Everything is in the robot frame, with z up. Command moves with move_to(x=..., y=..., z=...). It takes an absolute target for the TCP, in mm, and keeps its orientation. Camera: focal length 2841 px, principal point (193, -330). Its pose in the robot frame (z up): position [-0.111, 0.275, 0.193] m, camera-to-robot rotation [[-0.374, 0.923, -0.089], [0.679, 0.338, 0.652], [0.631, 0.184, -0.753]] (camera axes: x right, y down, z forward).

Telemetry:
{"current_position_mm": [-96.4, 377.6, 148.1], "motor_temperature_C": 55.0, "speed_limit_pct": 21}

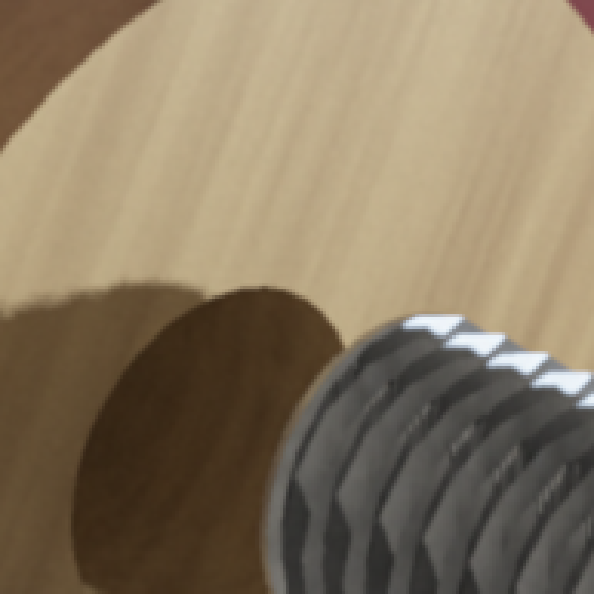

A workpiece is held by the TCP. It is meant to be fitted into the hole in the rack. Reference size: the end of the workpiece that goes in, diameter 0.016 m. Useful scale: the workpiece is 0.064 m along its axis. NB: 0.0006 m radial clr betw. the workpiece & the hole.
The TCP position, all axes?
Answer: [-96.4, 377.6, 148.1]
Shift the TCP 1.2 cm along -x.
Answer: move_to(x=-108.4, y=377.6, z=148.1)
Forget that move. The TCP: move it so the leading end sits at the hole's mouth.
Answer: move_to(x=-93.3, y=376.6, z=139.5)
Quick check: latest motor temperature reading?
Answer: 55.0 C
